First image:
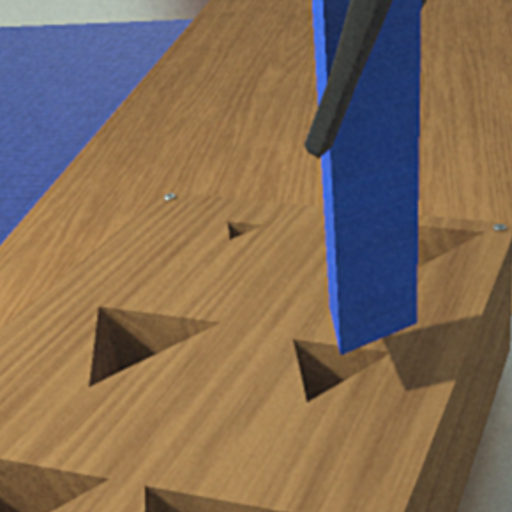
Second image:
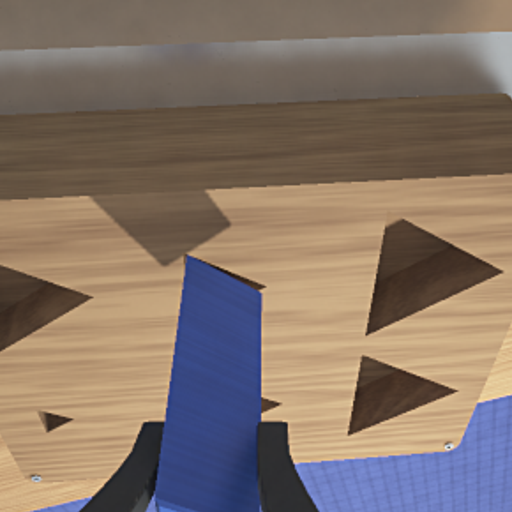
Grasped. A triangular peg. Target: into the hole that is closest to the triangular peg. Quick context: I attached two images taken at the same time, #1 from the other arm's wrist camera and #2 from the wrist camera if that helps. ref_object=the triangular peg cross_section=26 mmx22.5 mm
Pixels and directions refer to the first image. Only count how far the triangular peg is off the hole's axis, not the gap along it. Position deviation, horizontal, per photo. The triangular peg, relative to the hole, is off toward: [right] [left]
Right

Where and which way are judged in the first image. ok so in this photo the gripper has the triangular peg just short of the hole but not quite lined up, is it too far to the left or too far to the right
too far to the right

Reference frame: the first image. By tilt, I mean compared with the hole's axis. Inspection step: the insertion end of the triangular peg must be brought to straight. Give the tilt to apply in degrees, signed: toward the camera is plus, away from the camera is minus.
-4.2°

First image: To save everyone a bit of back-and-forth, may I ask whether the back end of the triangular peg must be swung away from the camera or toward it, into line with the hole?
Toward

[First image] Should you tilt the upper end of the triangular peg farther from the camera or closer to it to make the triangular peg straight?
closer

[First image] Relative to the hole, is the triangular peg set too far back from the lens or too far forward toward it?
Too far forward toward the lens, 4 mm.

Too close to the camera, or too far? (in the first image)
Too close.

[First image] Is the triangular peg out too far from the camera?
No

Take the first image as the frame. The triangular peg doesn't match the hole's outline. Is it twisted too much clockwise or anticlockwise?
clockwise

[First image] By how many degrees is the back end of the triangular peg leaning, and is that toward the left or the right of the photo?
4.0°, toward the right.

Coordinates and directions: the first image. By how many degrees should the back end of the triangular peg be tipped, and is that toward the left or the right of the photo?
4.0°, toward the left.

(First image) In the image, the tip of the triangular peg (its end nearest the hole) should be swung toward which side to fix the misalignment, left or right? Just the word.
right
